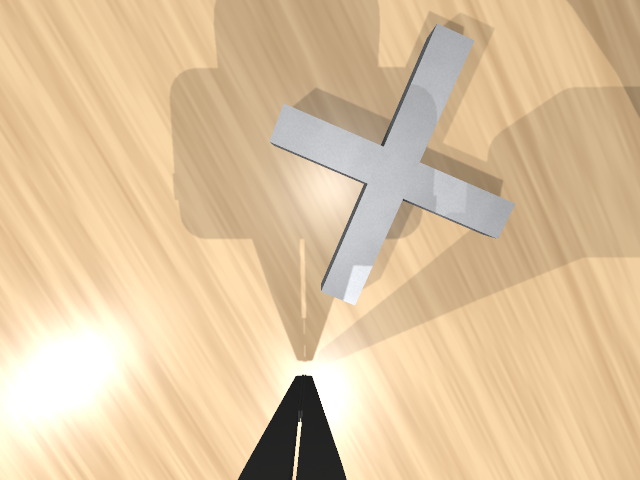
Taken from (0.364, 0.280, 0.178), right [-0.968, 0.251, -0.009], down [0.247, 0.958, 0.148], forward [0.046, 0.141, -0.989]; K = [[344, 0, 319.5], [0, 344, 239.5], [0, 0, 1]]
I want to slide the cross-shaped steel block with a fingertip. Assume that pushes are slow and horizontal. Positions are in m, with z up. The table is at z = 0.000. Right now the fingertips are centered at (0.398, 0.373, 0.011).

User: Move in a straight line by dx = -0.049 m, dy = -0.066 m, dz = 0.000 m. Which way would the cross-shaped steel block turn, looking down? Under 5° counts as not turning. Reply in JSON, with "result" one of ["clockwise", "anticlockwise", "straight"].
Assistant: {"result": "straight"}

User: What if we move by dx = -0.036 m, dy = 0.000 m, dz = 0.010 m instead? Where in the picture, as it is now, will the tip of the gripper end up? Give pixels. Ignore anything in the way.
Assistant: (373, 373)
